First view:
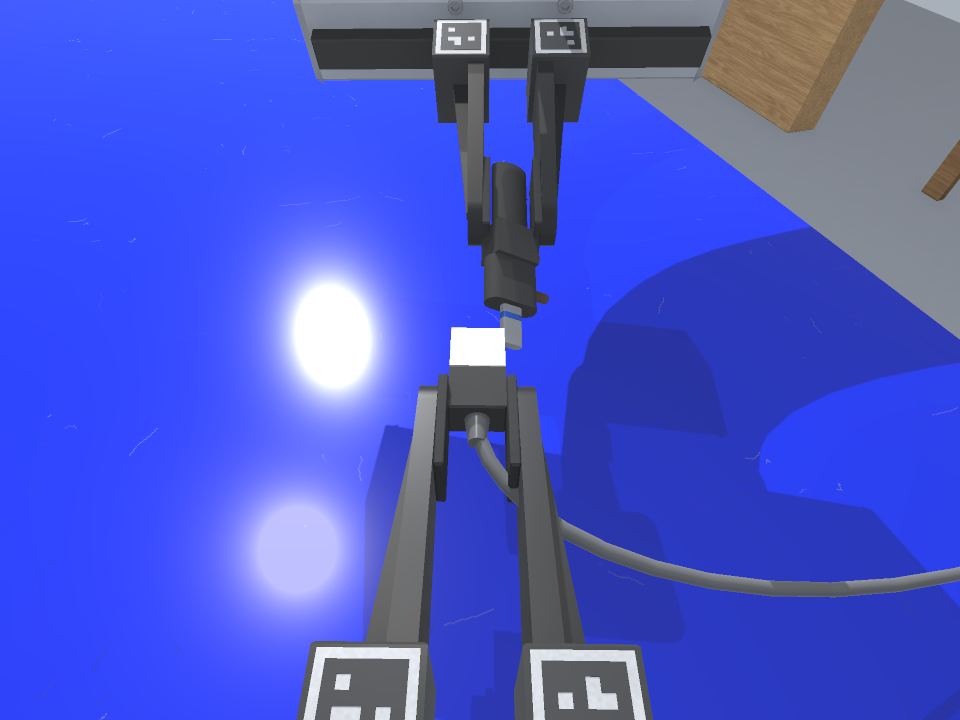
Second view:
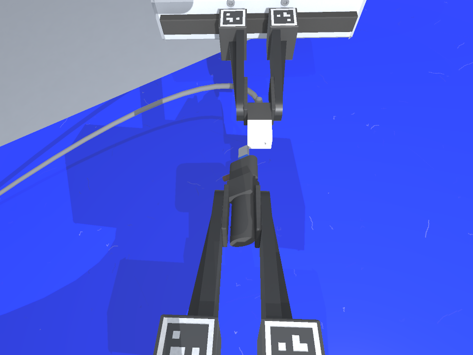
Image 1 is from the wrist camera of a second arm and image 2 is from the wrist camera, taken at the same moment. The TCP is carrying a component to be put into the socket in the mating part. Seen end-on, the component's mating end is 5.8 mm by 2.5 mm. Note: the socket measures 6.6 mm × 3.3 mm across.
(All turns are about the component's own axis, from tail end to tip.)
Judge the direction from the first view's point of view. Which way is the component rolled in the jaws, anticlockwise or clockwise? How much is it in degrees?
clockwise, 31°
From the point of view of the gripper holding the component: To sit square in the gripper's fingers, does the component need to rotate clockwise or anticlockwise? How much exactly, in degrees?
clockwise, 31°
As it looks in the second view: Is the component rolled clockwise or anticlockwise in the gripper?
anticlockwise
